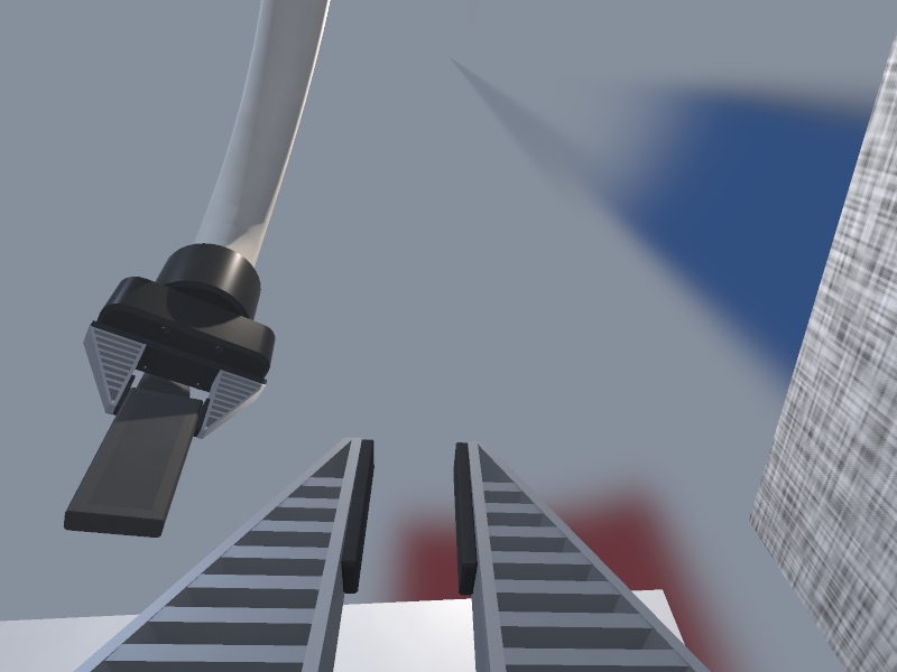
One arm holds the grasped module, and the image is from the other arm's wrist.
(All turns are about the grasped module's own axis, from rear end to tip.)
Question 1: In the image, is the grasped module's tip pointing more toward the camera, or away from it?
Toward
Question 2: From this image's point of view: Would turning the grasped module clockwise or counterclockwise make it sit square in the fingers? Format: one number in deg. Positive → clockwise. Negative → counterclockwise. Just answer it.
10
